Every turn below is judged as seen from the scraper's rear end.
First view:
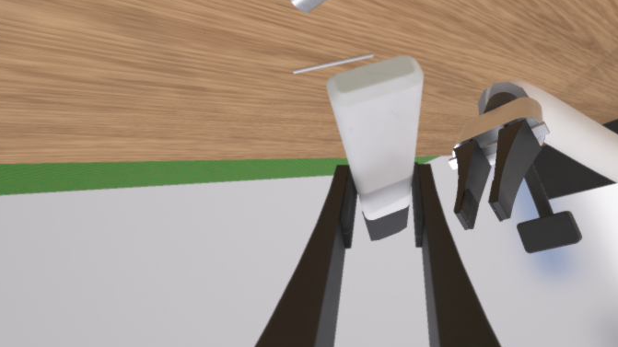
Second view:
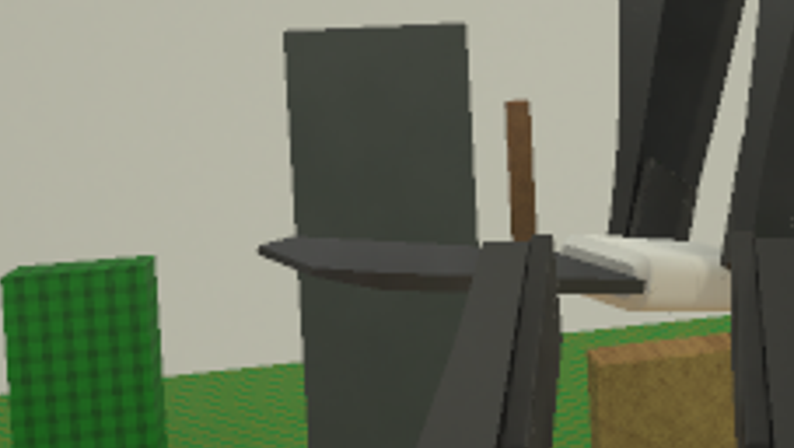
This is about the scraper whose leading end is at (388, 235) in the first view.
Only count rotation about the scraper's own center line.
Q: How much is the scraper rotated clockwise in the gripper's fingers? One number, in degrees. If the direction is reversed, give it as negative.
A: -20
